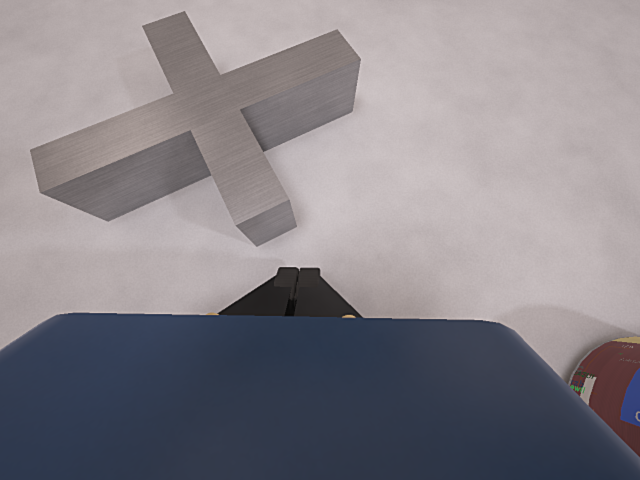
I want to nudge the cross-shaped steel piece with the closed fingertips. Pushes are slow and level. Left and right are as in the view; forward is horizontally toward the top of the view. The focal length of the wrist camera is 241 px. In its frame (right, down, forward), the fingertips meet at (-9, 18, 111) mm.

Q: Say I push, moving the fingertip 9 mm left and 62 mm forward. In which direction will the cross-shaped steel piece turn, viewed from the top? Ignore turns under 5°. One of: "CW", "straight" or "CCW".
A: CCW

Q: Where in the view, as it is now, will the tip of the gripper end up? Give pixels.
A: (285, 161)

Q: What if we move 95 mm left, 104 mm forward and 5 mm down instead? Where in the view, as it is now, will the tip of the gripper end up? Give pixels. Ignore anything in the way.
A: (147, 106)

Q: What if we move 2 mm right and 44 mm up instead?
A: (293, 258)

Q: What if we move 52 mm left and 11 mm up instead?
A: (172, 275)
